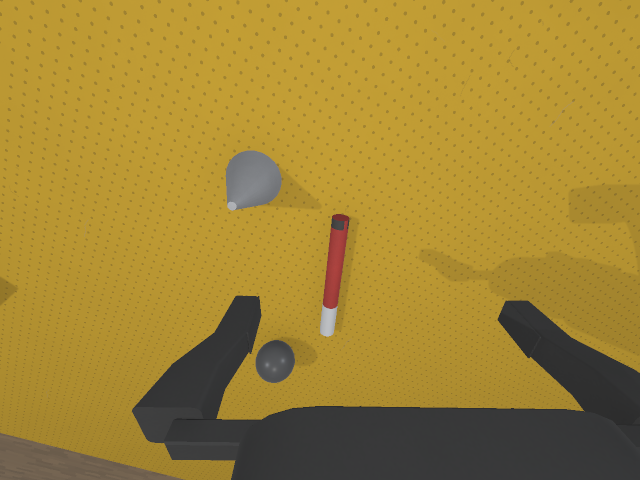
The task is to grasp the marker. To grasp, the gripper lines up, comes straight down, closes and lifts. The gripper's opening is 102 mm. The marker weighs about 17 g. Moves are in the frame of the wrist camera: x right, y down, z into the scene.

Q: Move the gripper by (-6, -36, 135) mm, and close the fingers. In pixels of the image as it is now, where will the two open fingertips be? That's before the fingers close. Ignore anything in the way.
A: (286, 230) and (396, 232)

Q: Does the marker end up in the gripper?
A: Yes

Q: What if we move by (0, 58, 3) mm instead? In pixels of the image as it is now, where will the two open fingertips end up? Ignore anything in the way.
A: (261, 438) and (496, 440)

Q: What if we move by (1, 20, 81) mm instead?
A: (286, 306) and (427, 308)
